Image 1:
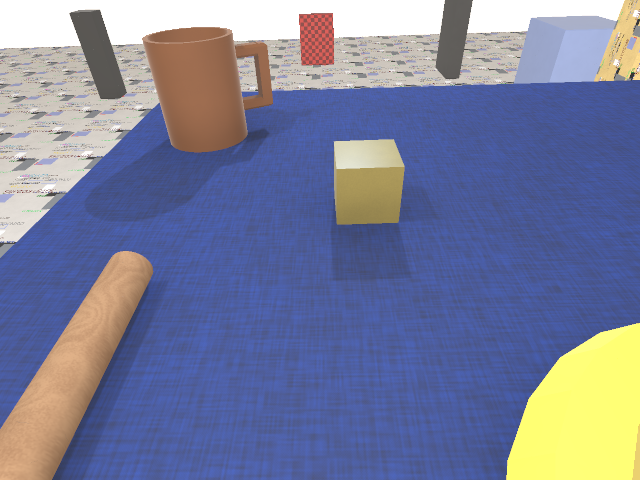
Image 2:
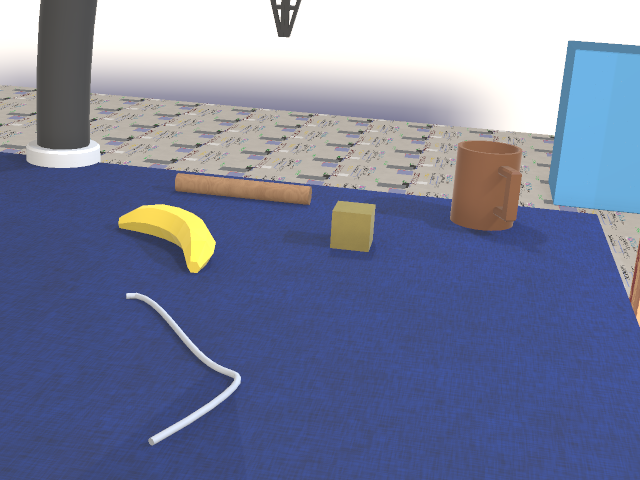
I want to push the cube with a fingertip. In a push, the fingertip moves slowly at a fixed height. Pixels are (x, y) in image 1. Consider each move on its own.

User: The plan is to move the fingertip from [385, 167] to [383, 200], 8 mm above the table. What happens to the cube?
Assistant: It slides, and turns clockwise by about 50° (seen from above).

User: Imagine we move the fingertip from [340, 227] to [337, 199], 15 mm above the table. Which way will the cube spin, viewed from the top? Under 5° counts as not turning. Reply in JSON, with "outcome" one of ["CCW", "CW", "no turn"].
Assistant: {"outcome": "CW"}

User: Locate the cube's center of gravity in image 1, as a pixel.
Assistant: [365, 181]

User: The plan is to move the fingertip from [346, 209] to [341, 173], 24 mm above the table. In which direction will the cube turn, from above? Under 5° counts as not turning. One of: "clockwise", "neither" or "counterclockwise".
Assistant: clockwise

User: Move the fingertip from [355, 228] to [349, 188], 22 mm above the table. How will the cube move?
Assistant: It slides, and turns clockwise by about 10° (seen from above).

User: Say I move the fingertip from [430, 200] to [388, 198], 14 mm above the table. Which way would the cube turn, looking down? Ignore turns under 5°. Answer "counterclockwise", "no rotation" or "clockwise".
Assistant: clockwise
